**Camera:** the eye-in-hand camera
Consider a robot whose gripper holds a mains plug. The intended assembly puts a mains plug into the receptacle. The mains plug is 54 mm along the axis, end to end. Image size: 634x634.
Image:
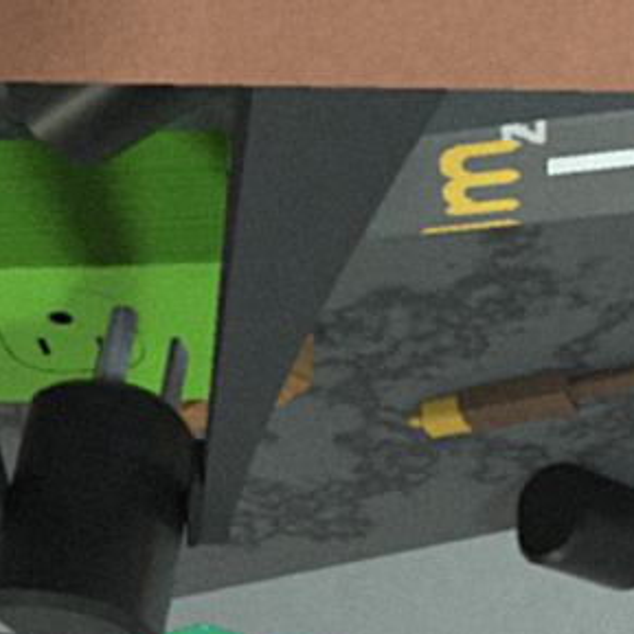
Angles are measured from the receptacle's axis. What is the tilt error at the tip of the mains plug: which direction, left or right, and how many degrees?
Right, 6°
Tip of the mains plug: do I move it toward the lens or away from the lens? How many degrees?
Away from the lens, 2°
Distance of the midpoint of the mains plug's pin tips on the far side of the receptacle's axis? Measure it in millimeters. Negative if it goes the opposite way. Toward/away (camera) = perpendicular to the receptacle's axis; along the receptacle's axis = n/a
-38.9
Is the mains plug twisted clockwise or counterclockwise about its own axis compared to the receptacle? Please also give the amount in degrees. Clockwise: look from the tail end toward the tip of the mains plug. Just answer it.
Counterclockwise, 8 degrees
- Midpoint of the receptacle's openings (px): (67, 333)
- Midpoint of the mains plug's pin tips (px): (136, 329)
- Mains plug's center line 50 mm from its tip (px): (77, 609)
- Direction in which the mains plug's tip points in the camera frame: [0.19, -0.93, 0.31]
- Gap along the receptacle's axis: 19.9 mm
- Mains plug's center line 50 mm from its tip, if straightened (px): (109, 611)
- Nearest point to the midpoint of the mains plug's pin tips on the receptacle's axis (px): (57, 421)
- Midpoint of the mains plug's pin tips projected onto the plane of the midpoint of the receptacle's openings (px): (146, 229)
